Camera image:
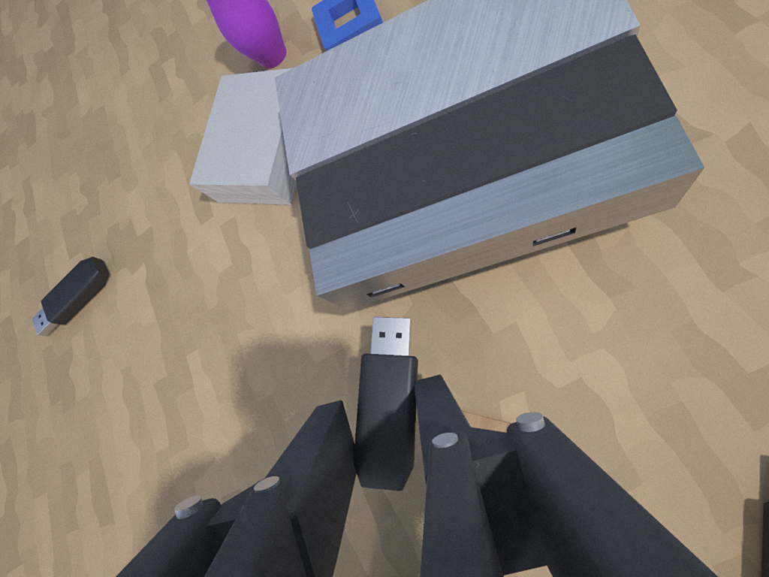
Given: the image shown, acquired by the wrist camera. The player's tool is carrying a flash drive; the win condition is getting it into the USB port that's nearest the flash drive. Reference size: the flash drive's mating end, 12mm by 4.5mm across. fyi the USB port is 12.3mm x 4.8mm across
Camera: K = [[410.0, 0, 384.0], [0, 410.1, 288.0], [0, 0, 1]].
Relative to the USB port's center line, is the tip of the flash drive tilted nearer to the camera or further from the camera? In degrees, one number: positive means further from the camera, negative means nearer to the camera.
-3
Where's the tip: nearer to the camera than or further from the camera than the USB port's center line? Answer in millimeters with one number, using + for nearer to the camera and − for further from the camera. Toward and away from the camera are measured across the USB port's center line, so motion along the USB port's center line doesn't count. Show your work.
Tip at x=392, y=318, USB port at x=385, y=290
Gap along the axis ≈ 9.7 mm
Pushed straight in, it lands at x=386, y=290
Its miss has a component of 0.0 px nearer to the camera
Scale that way ≈ 0.96 px/mm
Offset = 0.0 / 0.96 = 0.0 mm
Answer: 0.0
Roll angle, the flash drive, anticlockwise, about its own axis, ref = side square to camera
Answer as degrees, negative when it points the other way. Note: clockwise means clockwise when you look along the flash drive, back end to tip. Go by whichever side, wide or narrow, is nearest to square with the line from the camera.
7
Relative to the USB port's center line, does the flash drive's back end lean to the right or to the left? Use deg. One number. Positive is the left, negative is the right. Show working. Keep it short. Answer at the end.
Tip at x=392, y=318
30 mm back along its center line: x=386, y=415
If it were straight, that would be at x=413, y=414
The difference has a component of 26.8 px to the left
At about 3.33 px/mm, that's 26.8 / 3.33 = 8.0 mm
Its back end leans asin(8.0 / 30) = 15° that way, so its tip points to the right
Answer: 15
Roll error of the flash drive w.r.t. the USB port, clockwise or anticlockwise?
clockwise
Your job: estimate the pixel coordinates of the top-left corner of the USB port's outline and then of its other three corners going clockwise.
x=365, y=294, x=400, y=283, x=405, y=286, x=371, y=297
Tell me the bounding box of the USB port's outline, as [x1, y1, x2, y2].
[365, 283, 405, 297]
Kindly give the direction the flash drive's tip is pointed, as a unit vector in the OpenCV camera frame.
[0.06, -0.97, 0.25]
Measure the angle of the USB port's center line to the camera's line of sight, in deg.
72
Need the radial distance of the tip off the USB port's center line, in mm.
0.2
